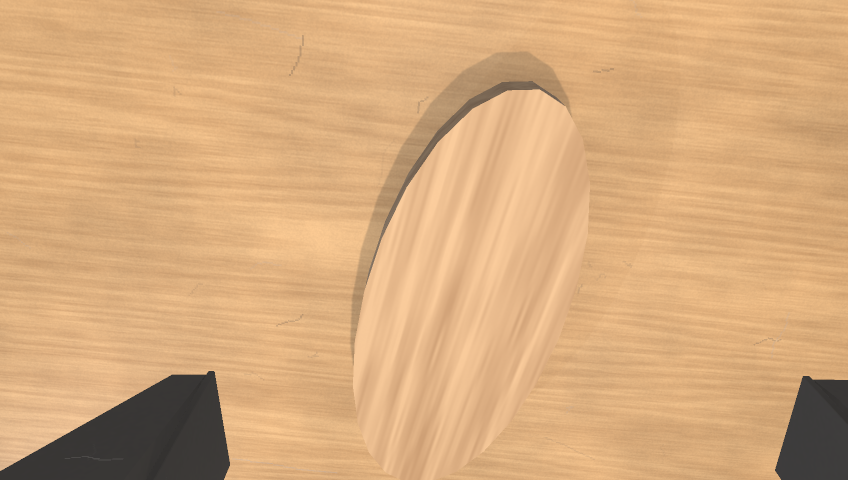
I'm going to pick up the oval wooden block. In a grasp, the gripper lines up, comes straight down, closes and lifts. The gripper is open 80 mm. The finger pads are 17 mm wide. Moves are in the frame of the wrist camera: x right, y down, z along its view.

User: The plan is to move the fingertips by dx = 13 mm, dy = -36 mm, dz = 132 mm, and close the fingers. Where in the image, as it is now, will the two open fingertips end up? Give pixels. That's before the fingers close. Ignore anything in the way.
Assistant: (379, 210) and (602, 211)

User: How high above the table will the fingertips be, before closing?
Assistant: 11 mm

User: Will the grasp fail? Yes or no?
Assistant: No
